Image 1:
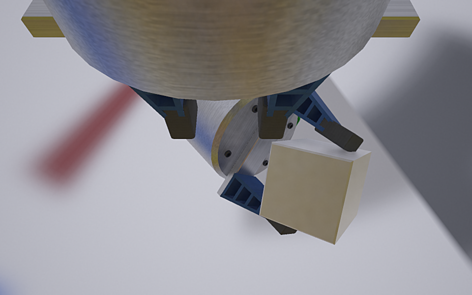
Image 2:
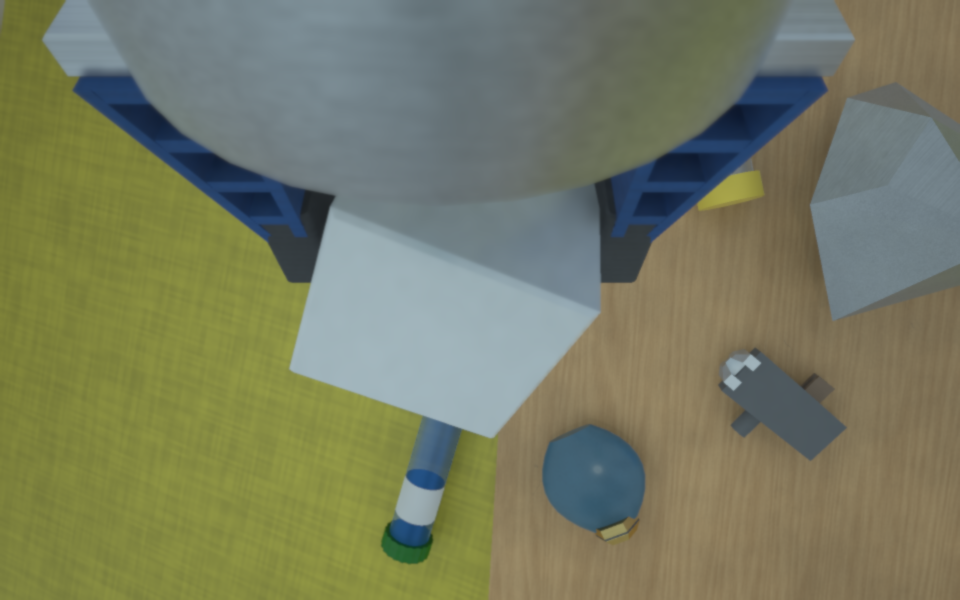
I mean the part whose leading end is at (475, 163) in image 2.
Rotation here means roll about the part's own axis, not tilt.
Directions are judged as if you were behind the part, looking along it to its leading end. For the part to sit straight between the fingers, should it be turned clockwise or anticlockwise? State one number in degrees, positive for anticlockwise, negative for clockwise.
22
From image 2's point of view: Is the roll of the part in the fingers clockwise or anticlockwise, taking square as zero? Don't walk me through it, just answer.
Clockwise
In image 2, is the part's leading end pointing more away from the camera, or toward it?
Away
